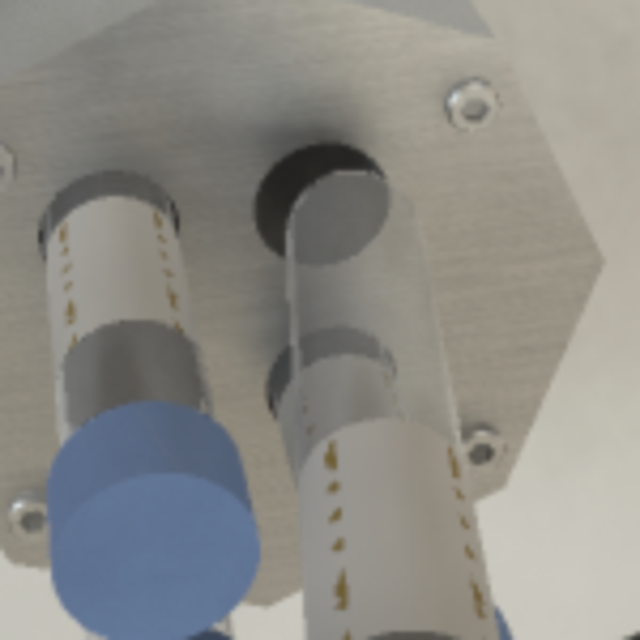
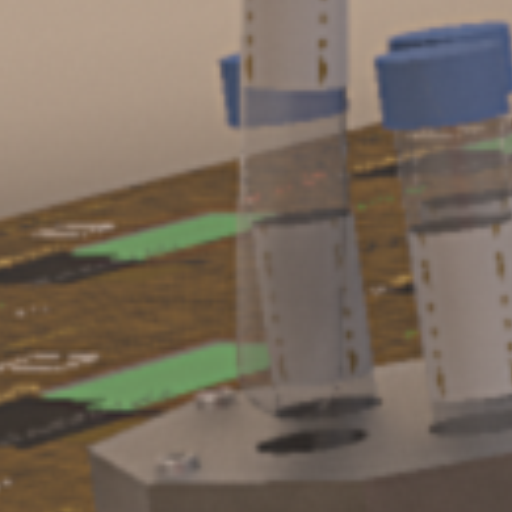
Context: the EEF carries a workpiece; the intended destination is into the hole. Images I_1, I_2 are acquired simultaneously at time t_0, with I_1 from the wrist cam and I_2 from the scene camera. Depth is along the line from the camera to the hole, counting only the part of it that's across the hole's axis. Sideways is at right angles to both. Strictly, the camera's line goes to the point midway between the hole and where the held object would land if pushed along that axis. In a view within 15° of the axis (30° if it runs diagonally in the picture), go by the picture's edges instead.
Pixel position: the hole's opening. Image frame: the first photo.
(322, 205)
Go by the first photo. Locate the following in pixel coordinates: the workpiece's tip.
(349, 203)
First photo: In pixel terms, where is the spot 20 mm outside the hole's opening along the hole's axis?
(357, 299)
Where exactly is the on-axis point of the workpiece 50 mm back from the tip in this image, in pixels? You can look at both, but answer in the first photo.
(385, 500)
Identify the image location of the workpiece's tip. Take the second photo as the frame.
(289, 417)
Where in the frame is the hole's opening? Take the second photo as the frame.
(311, 441)
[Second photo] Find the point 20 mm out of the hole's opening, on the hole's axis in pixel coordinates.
(293, 306)
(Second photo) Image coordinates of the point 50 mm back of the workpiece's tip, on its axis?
(294, 75)
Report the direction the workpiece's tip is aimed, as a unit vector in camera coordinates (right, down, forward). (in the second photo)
[-0.01, 1.00, 0.07]
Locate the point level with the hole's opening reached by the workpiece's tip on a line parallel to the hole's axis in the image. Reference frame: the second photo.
(292, 446)
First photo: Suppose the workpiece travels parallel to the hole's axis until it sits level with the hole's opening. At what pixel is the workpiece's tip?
(342, 185)
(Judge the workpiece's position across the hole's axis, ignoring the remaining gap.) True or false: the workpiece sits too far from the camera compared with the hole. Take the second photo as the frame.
False
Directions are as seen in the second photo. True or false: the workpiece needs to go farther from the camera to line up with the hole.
True
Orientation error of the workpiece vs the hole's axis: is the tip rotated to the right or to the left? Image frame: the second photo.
Left
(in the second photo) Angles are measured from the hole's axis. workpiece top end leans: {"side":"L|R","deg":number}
{"side":"R","deg":8}
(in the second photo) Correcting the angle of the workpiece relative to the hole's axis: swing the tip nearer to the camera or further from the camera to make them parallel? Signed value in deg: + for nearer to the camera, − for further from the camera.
1
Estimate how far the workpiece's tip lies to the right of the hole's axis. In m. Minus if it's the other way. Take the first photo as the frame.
0.0031
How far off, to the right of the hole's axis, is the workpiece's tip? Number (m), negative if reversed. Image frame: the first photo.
0.0031
